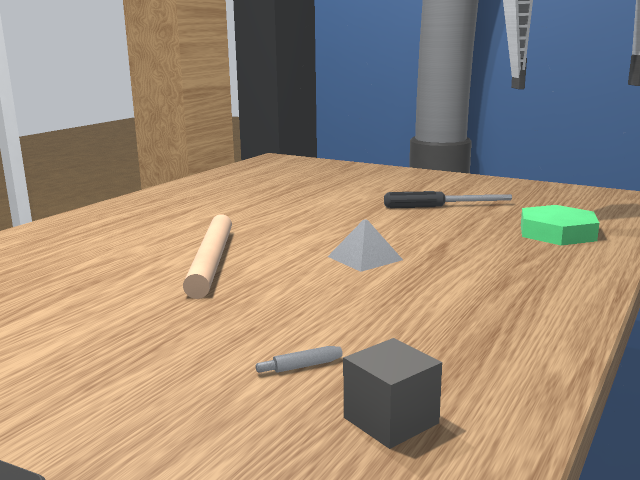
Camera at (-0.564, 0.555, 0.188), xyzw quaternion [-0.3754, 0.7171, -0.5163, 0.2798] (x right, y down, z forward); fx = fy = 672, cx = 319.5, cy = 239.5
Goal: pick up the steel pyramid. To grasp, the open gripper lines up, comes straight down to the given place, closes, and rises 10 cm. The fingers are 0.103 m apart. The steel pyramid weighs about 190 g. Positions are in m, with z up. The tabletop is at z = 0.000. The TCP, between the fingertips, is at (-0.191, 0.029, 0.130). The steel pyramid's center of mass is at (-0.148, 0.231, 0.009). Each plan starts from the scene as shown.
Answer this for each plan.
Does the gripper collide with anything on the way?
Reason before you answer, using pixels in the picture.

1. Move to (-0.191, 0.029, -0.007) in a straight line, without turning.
Path of the gripper's tip: (577, 86) to (562, 235)
Height above the table: 0.130 m to -0.007 m
After 0.131 m, a finger hits the table at (512, 233).
Answer: Yes.

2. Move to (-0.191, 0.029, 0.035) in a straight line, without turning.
Path of the gripper's tip: (577, 86) to (566, 191)
Height above the table: 0.130 m to 0.035 m
Nothing is in the way.
Answer: No.

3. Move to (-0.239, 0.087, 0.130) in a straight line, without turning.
Path of the gripper's tip: (577, 86) to (584, 95)
Height above the table: 0.130 m to 0.130 m
Nothing is in the way.
Answer: No.

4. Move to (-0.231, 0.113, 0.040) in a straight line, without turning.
Path of the gripper's tip: (577, 86) to (542, 210)
Height above the table: 0.130 m to 0.040 m
Nothing is in the way.
Answer: No.
